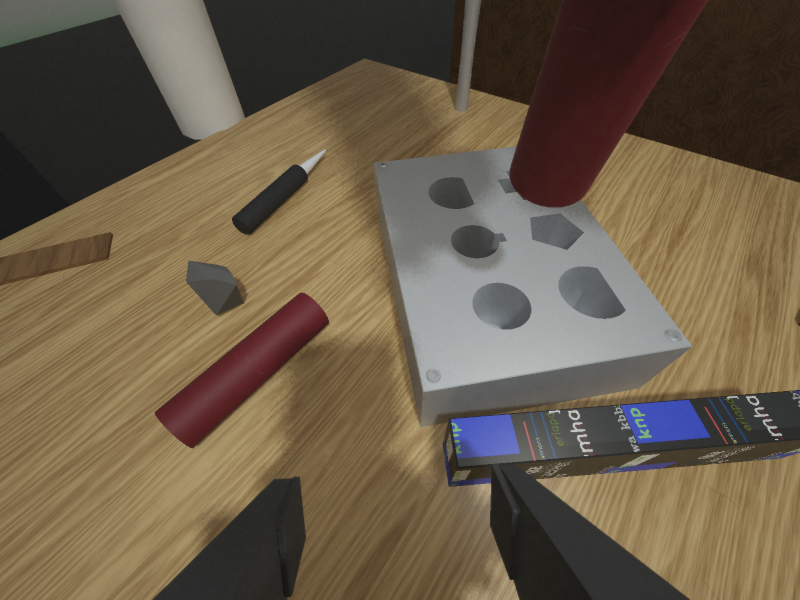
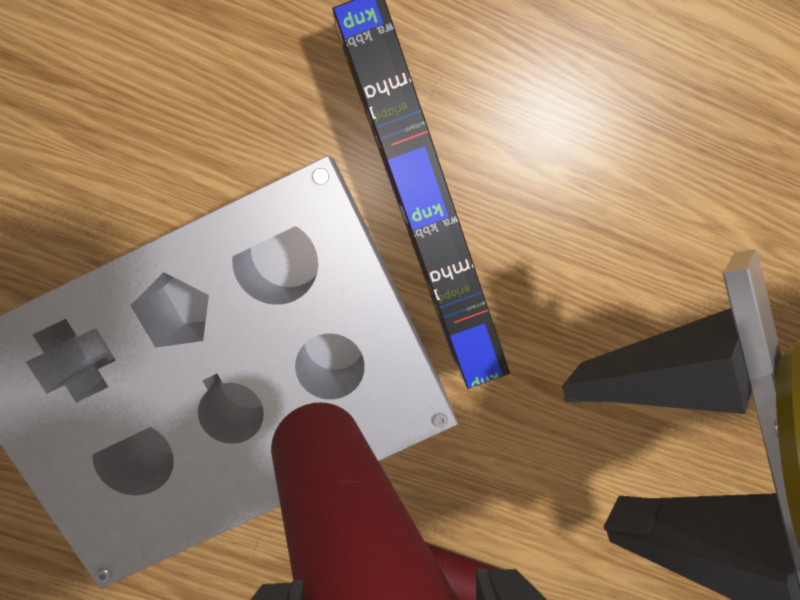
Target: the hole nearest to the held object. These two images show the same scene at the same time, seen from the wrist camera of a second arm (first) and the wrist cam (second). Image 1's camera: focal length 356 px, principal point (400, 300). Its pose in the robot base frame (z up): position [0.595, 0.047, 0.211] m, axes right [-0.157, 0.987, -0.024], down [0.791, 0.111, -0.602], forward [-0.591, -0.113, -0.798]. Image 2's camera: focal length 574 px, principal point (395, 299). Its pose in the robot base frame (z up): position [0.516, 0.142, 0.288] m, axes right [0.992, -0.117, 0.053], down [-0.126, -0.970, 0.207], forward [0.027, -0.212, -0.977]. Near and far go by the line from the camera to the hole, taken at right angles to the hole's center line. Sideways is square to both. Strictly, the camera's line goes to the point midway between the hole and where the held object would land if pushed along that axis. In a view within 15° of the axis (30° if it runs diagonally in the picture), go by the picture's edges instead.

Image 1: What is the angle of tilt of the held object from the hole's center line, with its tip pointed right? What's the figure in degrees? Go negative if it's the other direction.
-4
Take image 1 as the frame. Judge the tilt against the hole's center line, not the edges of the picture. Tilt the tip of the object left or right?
Right
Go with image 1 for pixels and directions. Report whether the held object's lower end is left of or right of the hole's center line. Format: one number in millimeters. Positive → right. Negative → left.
0.8
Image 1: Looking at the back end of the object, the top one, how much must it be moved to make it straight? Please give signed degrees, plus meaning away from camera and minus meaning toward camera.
+13°
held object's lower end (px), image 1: (549, 175)
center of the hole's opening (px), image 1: (501, 305)
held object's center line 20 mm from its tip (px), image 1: (575, 118)
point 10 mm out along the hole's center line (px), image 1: (506, 291)
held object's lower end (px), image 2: (316, 445)
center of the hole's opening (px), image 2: (330, 366)
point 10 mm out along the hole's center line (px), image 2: (328, 375)
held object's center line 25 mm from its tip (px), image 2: (333, 490)
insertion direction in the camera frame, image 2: [-0.05, -0.21, 0.98]
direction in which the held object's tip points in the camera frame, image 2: [-0.28, -0.17, 0.95]
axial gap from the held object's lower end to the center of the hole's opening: 67.1 mm
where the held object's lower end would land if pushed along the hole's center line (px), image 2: (331, 364)
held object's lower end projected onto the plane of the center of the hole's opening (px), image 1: (503, 306)
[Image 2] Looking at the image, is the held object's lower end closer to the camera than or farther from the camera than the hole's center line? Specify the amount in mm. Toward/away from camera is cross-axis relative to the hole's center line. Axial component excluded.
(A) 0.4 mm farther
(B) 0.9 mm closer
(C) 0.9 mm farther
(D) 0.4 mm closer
B
